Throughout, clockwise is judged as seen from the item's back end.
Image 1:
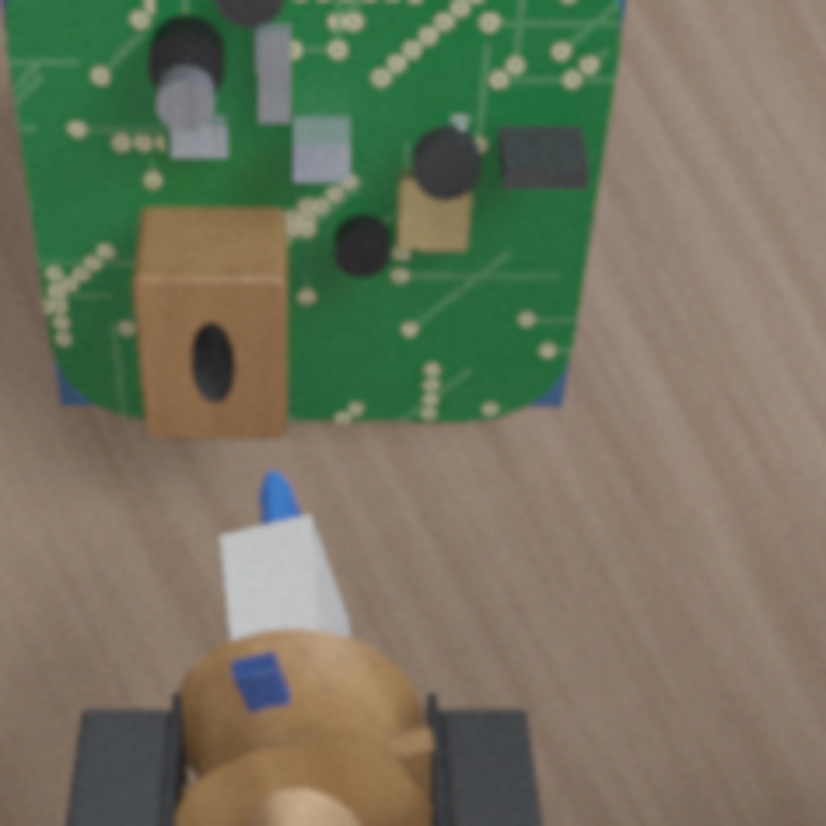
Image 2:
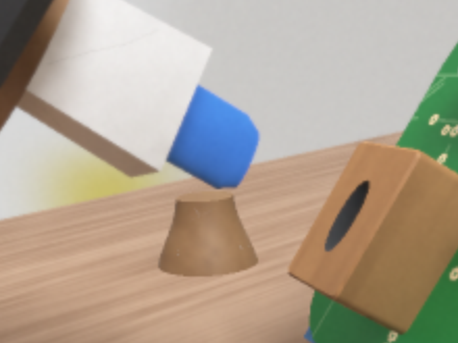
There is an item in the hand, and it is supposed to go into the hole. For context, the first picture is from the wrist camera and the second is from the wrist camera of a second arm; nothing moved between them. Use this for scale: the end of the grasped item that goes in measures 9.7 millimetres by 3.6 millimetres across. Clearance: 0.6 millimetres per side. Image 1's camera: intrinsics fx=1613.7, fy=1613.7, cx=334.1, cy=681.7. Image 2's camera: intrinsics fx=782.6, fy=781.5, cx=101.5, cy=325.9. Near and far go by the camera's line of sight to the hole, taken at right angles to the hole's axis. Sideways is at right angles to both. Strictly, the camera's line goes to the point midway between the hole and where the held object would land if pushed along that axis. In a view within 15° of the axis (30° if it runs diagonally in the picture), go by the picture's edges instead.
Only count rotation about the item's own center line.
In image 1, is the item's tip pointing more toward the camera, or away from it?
away

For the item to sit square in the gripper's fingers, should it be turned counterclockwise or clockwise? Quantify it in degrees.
clockwise, 14.7°

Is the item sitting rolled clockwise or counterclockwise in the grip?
counterclockwise
